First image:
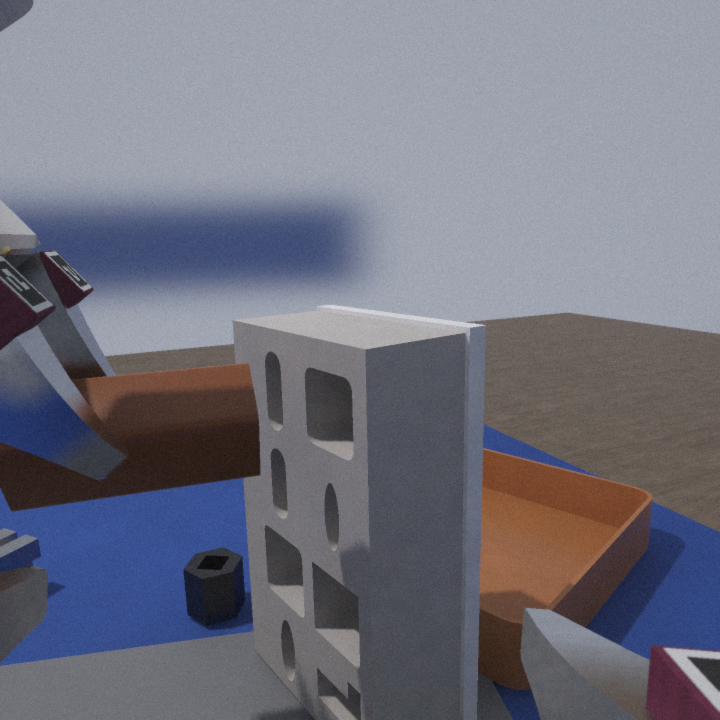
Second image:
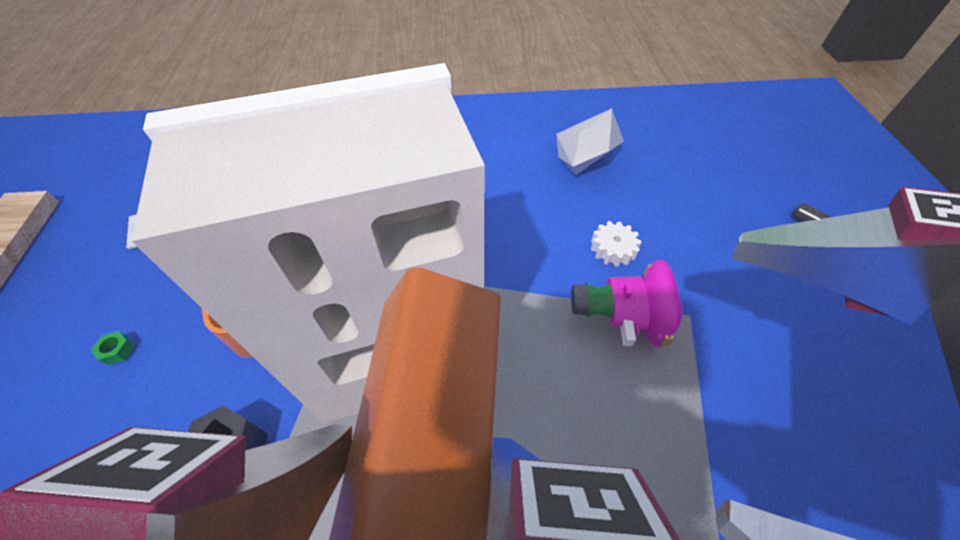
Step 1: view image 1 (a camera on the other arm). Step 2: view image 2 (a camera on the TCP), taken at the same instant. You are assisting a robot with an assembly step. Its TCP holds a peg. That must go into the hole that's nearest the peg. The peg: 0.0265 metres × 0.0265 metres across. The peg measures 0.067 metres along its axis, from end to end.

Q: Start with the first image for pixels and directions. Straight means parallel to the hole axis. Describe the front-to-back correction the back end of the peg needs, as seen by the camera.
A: Leaning toward the camera

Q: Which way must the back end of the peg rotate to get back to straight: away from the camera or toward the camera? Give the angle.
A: Toward the camera, 21°

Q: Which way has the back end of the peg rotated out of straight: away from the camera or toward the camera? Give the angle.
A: Away from the camera, 21°

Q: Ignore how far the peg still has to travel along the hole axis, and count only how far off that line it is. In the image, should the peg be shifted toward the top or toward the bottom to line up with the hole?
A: Toward the bottom

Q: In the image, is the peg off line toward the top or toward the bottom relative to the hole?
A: Toward the top

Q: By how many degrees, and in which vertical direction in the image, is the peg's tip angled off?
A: 6° down

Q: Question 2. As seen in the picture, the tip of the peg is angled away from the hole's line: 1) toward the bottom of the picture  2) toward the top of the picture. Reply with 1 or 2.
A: 1

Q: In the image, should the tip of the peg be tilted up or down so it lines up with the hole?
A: up

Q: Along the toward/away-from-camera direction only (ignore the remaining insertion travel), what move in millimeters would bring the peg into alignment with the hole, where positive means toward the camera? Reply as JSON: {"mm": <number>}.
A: {"mm": -1.0}

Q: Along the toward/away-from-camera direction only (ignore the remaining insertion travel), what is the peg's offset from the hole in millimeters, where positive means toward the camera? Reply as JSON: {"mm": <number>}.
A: {"mm": 1.0}
